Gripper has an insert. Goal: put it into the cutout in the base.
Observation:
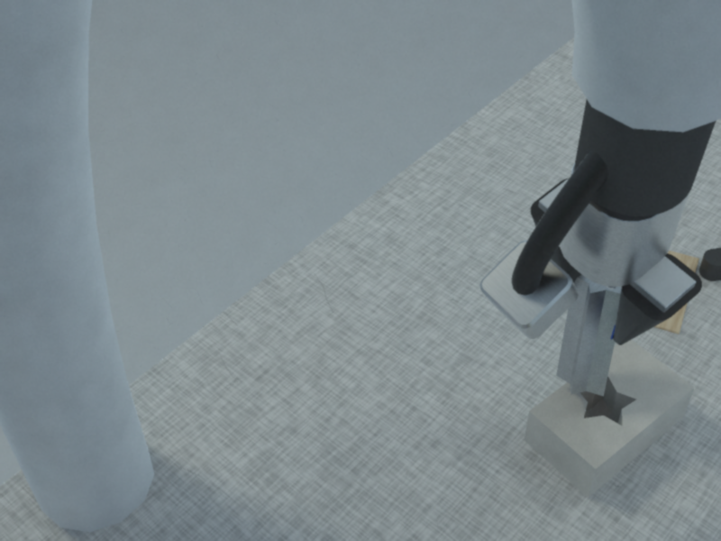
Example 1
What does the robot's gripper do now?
Tilt the insert's back end 16° toward the camera, pivoting on its tip. Turn it 14° clockwise, as seen from its back end. Shift the insert 15.6 mm right and 2.5 mm toward the camera. Then guide it straight in.
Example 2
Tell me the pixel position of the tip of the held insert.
[583, 381]
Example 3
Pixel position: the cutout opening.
[605, 401]
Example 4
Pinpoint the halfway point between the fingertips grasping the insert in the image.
[595, 315]
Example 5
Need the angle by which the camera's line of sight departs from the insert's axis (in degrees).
54°
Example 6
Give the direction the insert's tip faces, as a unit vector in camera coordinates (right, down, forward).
[-0.04, 0.86, 0.51]
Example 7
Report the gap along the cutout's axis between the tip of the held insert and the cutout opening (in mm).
10.1 mm
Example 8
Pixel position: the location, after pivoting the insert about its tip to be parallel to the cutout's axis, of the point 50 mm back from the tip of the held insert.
[595, 330]
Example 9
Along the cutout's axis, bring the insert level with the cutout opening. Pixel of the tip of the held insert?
[581, 391]
